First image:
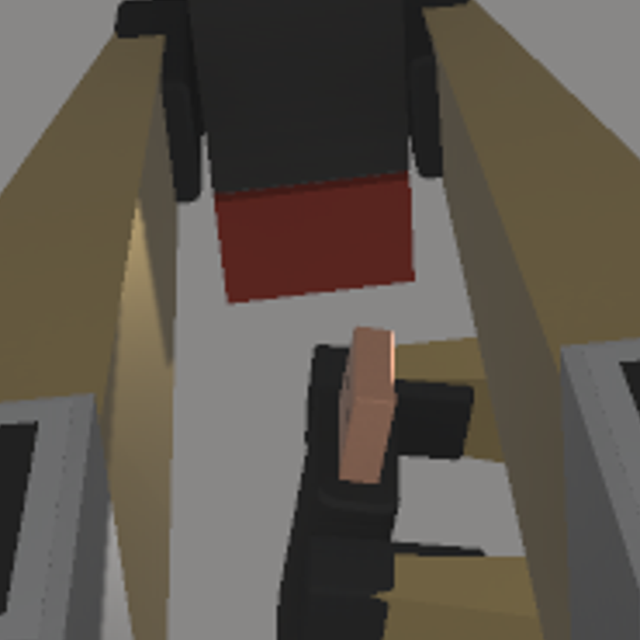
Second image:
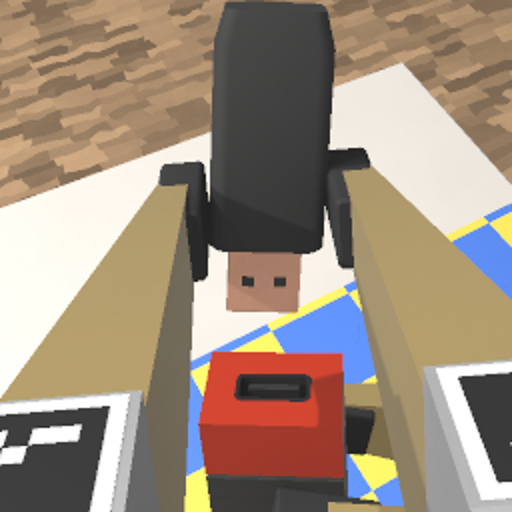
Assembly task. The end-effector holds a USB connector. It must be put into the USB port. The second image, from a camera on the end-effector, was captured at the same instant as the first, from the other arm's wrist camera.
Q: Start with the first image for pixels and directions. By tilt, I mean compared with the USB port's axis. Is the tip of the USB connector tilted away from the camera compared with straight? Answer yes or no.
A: yes

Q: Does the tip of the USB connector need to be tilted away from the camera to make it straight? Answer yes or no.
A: no

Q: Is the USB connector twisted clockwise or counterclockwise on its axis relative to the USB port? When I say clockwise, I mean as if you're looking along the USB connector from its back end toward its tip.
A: Counterclockwise

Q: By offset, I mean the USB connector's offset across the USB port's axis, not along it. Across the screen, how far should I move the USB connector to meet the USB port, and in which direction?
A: 5.9 mm to the left

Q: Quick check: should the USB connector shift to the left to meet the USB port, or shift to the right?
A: It should shift to the left.

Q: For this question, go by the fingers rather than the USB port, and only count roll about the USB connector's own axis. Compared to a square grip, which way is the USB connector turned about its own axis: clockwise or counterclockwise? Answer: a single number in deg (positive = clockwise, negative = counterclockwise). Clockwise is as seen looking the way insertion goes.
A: -0.6

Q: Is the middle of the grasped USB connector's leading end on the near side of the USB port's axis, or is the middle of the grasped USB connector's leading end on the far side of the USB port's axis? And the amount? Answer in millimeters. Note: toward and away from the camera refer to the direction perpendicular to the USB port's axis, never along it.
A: Far side, 0.2 mm
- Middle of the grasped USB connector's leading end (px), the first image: (374, 362)
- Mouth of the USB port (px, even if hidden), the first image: (307, 201)
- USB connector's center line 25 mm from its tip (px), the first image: (340, 526)
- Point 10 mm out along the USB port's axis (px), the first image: (313, 271)
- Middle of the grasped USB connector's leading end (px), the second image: (261, 306)
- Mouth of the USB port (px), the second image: (273, 387)
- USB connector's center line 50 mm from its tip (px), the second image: (275, 13)
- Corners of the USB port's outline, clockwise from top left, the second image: (241, 376), (307, 377), (306, 398), (238, 397)
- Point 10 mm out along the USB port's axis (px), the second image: (269, 347)
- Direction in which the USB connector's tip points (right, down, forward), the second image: [-0.04, 0.96, 0.27]
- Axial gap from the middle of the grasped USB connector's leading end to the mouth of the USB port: 24.7 mm
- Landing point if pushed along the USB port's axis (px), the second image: (271, 411)
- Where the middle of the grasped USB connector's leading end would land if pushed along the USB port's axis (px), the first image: (364, 196)
